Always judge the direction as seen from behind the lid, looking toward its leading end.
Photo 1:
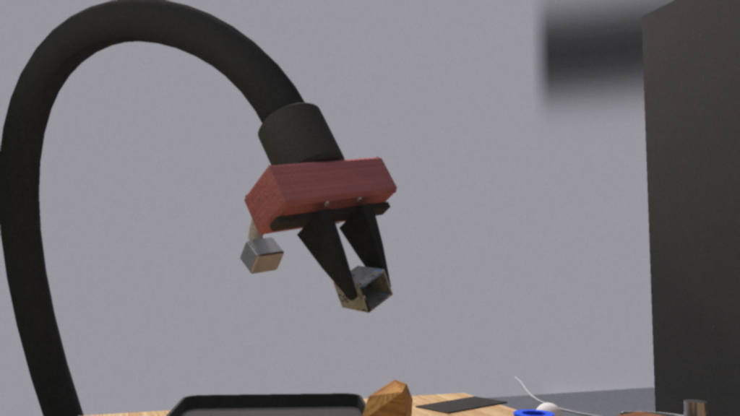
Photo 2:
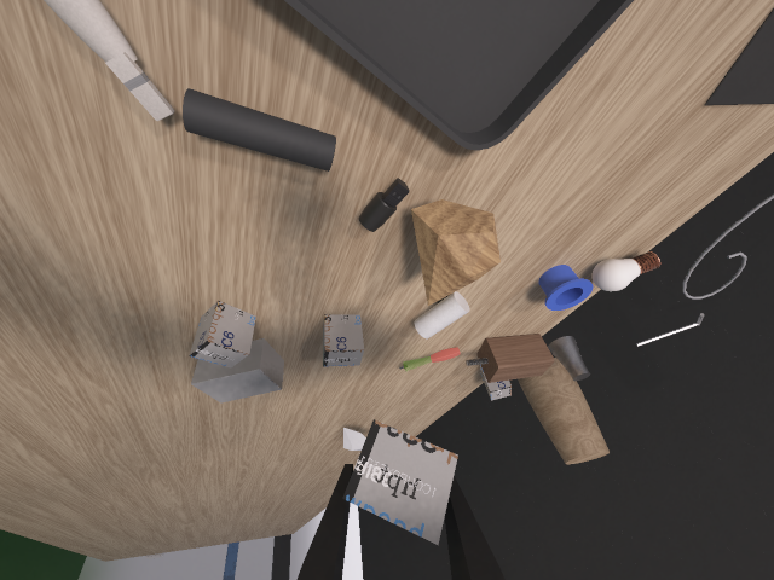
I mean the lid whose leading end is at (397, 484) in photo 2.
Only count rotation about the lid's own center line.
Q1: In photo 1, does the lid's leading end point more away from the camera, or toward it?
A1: Toward
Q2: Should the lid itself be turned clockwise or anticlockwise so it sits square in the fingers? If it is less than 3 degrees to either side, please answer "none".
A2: Anticlockwise
